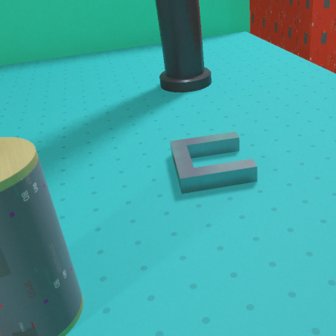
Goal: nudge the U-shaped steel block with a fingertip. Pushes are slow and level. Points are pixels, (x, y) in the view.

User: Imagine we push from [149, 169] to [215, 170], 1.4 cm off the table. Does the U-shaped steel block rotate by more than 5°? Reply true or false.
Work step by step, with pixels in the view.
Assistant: In the view, it goes mostly right.
The center of mass is at [204, 161]. Projected to the push's height, it's at [203, 157].
The push's line passes below the center of mass.
Pushing right, below the center of mass, turns it counterclockwise.
Answer: true
